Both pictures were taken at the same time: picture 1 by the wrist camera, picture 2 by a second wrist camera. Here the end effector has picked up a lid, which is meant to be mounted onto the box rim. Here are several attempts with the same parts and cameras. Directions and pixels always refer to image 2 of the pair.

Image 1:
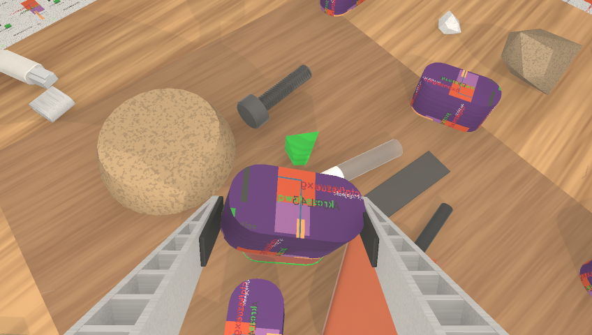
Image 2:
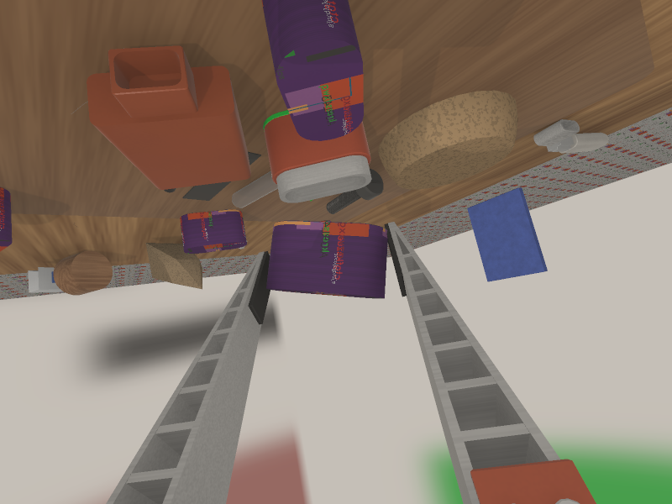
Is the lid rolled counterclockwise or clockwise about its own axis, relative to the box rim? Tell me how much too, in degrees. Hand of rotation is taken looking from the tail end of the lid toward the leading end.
2.4° counterclockwise

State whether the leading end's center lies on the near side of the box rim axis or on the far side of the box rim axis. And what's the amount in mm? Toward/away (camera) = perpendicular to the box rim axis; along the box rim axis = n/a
12.9 mm to the near side

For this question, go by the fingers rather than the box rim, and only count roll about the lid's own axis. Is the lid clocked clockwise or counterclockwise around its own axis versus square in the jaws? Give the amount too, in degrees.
2.1° clockwise

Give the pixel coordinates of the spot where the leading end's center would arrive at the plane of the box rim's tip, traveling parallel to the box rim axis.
(320, 180)

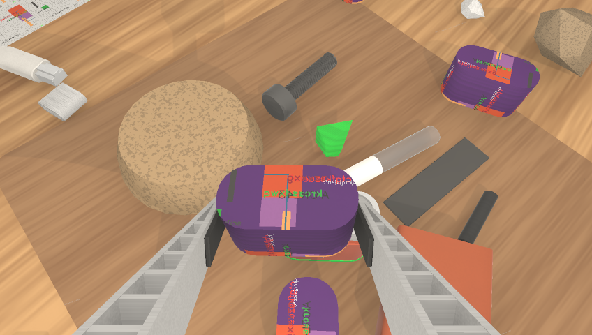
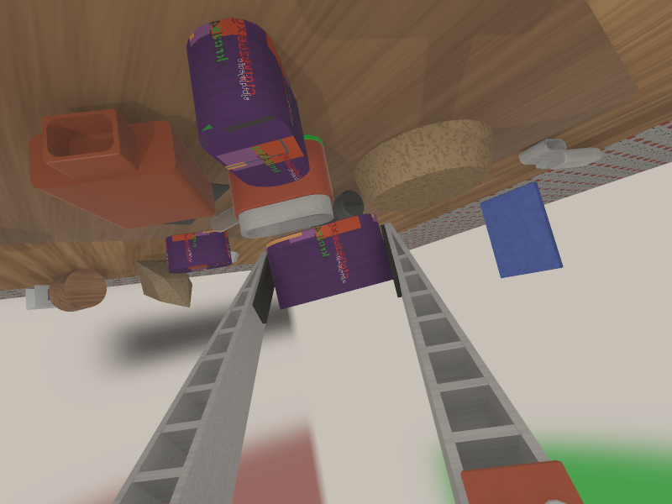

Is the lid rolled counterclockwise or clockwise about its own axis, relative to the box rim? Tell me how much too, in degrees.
0.4° clockwise

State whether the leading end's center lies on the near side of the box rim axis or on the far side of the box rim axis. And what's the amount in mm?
15.4 mm to the near side

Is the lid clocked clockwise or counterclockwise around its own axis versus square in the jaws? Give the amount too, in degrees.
2.1° clockwise

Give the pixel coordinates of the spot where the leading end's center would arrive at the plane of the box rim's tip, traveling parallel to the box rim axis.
(317, 213)

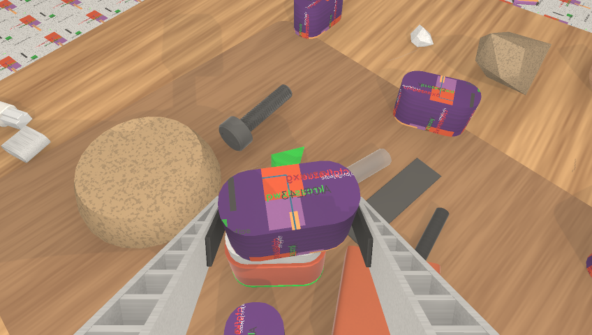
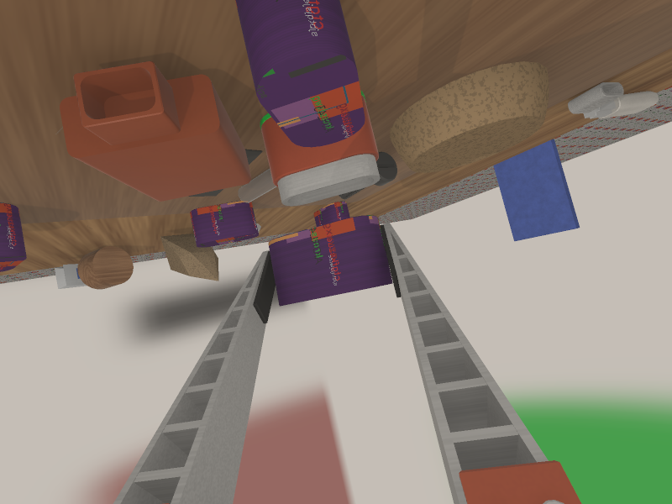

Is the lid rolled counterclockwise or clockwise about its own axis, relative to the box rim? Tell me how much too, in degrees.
8.1° counterclockwise

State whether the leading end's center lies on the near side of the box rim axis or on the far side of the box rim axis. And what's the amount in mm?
3.6 mm to the near side

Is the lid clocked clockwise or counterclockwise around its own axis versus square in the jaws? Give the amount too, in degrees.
9.3° counterclockwise

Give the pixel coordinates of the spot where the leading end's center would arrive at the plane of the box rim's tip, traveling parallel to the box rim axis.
(313, 193)

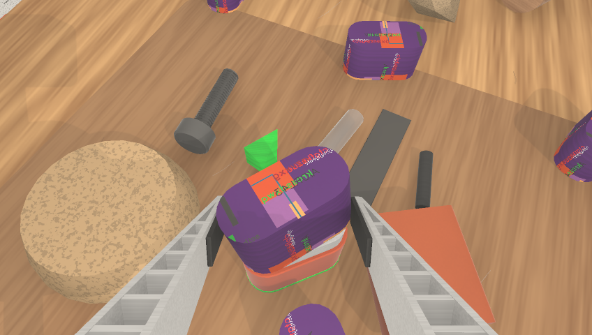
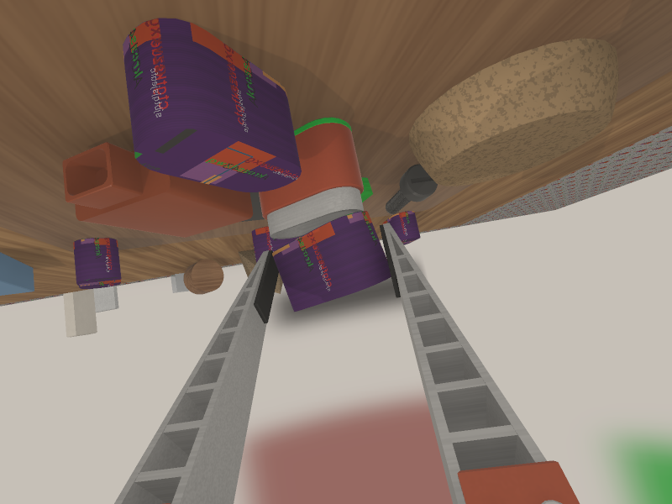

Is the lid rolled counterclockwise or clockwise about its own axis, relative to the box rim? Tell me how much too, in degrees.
8.0° counterclockwise

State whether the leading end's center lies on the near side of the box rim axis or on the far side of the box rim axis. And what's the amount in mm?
0.0 mm

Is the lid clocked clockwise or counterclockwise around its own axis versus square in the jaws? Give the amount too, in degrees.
29.6° counterclockwise

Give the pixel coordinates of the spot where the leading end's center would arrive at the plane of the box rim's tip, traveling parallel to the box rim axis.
(315, 225)
